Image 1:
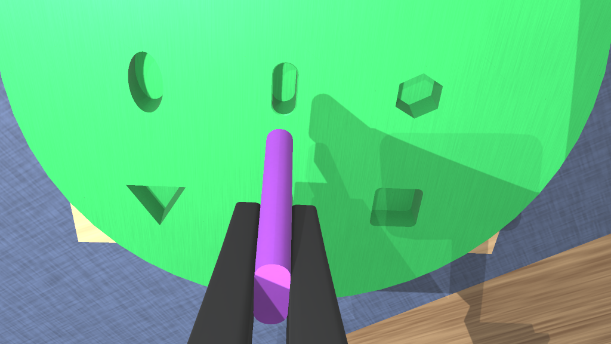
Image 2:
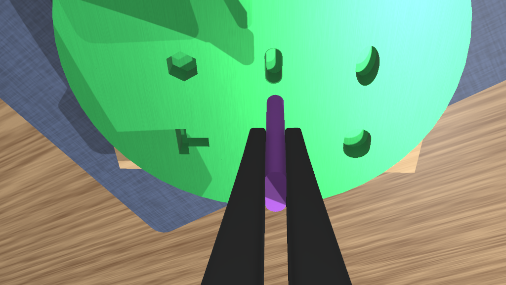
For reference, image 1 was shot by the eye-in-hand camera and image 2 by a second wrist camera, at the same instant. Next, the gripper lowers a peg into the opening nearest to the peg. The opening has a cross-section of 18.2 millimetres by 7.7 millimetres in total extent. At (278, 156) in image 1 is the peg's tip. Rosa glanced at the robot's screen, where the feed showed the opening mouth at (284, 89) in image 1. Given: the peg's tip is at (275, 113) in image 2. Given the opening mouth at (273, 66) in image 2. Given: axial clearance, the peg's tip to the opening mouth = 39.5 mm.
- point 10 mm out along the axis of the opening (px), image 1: (284, 104)
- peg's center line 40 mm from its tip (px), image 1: (272, 268)
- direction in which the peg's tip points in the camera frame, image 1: [-0.01, -0.59, 0.81]
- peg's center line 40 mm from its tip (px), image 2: (275, 177)
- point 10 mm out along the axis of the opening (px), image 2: (273, 77)
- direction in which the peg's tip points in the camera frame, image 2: [0.04, -0.59, 0.81]
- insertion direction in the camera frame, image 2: [0.06, -0.62, 0.78]
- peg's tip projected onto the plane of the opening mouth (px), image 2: (277, 65)
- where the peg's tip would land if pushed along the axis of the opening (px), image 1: (279, 90)

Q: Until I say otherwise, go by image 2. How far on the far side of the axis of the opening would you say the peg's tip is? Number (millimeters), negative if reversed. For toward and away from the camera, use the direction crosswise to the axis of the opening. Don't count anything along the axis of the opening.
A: -0.4

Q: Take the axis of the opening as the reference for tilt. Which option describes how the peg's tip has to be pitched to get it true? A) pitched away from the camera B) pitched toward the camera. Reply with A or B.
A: B

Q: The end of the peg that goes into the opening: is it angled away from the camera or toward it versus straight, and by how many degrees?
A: Away from the camera, 2°
